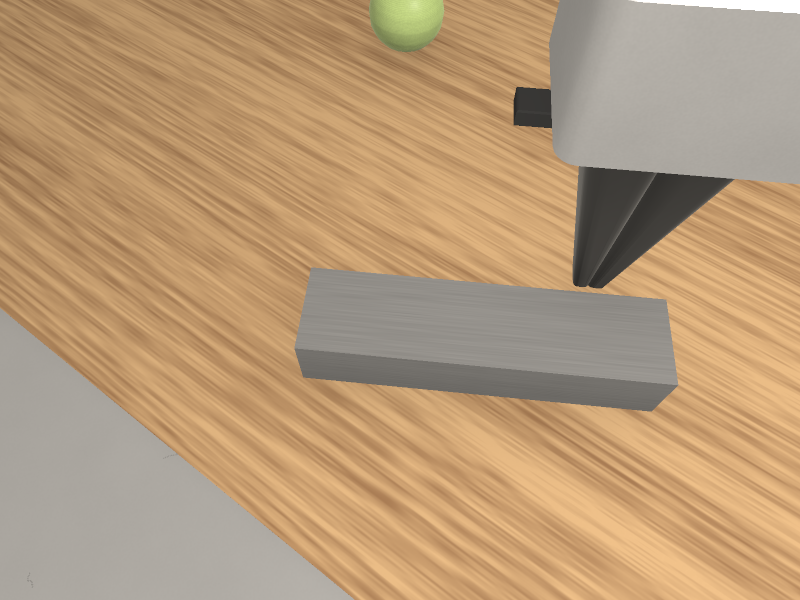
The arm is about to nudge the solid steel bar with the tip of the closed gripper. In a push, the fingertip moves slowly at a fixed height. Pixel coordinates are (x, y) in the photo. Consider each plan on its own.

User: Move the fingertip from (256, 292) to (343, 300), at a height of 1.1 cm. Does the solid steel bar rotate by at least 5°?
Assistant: No.

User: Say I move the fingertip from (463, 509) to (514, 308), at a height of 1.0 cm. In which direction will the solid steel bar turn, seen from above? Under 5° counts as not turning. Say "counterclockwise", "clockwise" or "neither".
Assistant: counterclockwise

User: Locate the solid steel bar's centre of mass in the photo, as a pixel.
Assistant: (480, 339)
